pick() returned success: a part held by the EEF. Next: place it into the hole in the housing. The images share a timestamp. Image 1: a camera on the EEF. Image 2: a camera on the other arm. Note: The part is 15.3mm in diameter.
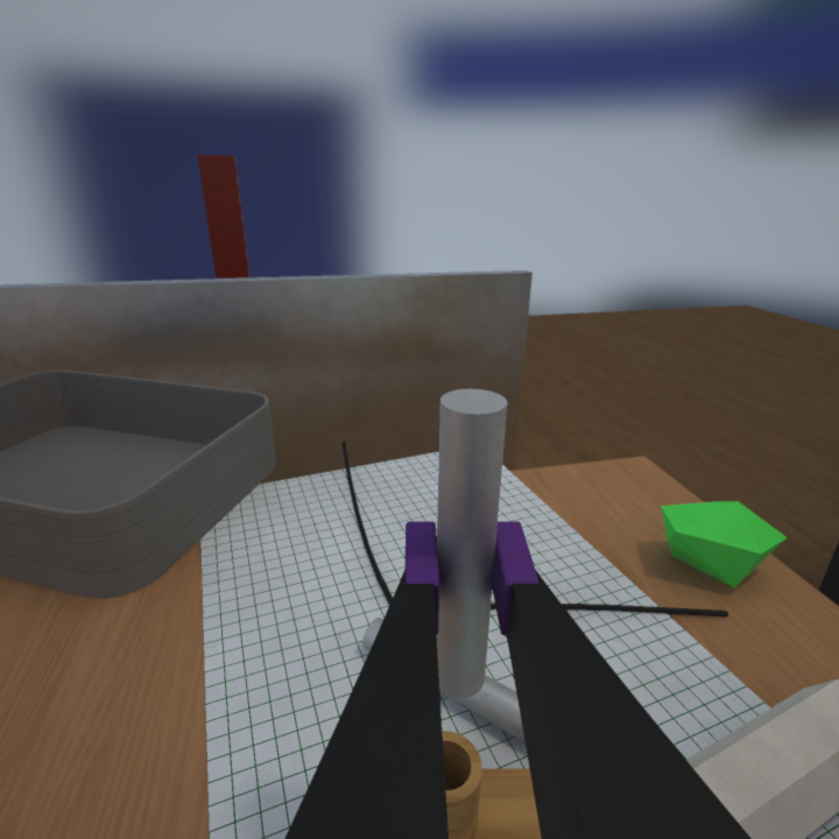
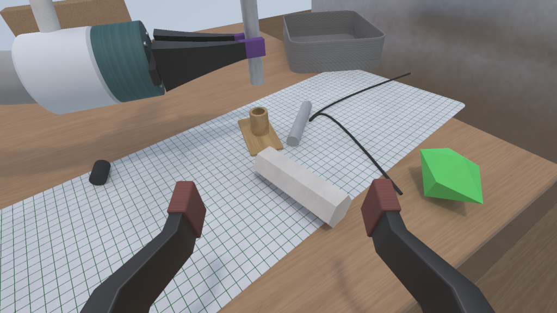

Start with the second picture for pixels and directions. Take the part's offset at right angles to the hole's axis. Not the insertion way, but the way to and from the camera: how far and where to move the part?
2.3 mm farther from the camera
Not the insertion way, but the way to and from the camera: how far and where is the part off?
2.3 mm too close to the camera
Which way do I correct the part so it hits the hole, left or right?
left
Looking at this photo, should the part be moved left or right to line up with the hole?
It should be moved left.
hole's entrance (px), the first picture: (446, 764)
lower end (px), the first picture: (459, 675)
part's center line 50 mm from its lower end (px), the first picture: (466, 537)
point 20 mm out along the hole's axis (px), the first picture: (448, 722)
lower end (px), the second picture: (257, 82)
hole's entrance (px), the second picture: (258, 111)
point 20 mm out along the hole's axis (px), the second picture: (256, 96)
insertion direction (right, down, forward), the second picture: [0.05, 0.76, 0.65]
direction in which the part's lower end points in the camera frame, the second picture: [0.05, 0.76, 0.65]
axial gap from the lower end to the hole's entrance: 38.1 mm
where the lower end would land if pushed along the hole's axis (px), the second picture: (260, 112)
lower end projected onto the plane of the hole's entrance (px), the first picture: (454, 758)
